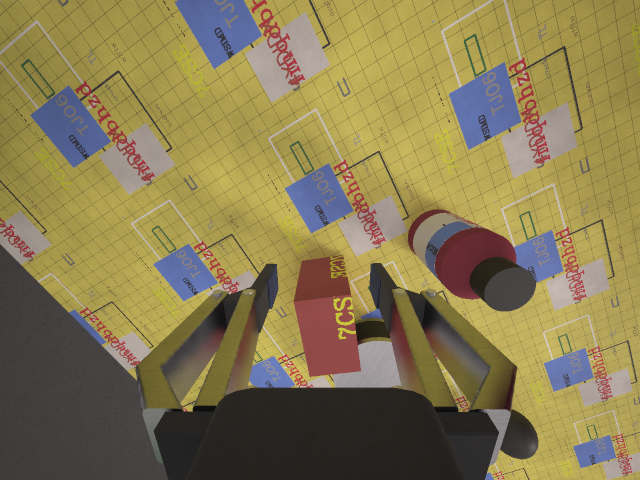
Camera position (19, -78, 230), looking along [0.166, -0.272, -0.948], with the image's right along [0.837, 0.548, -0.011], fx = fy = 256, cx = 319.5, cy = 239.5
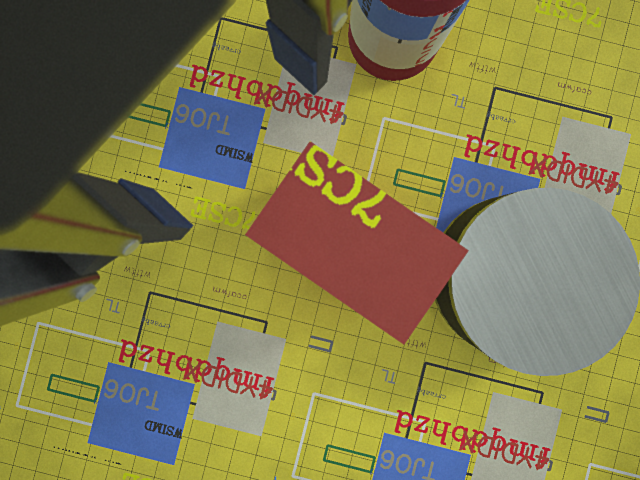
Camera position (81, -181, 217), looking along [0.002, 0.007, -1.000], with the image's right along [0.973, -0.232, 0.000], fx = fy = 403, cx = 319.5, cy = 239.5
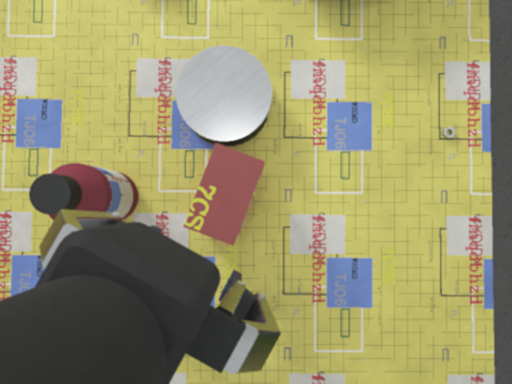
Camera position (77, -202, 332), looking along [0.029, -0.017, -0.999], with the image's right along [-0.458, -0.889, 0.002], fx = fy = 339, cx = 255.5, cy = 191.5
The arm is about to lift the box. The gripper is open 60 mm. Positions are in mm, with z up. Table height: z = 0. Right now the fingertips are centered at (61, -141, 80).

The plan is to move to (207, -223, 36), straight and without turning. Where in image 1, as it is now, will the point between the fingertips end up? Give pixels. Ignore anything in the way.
(400, 391)

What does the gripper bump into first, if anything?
The box
